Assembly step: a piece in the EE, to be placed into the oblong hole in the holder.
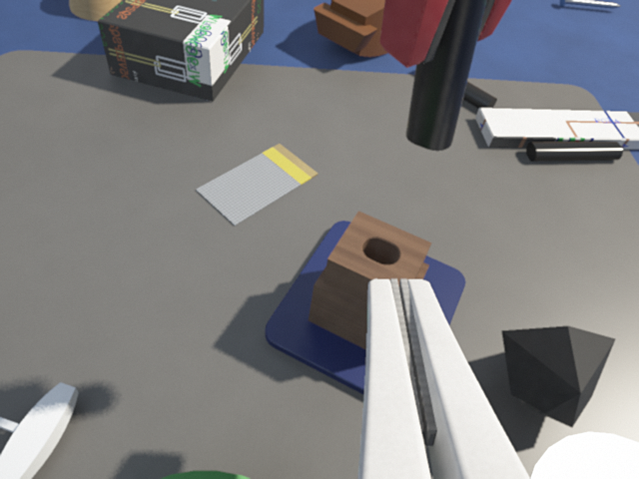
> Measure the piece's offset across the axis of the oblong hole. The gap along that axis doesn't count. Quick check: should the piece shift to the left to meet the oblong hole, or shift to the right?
It should shift to the left.

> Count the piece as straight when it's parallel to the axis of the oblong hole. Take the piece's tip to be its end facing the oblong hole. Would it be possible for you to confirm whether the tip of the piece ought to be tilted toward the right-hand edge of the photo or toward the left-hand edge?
It ought to be tilted toward the left-hand edge.

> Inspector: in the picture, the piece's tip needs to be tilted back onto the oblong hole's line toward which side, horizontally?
Left

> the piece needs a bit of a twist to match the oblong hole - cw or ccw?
ccw

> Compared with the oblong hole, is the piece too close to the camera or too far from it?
Too close

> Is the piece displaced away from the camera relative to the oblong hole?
No

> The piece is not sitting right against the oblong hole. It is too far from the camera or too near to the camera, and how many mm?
Too near to the camera, by 7.3 mm.
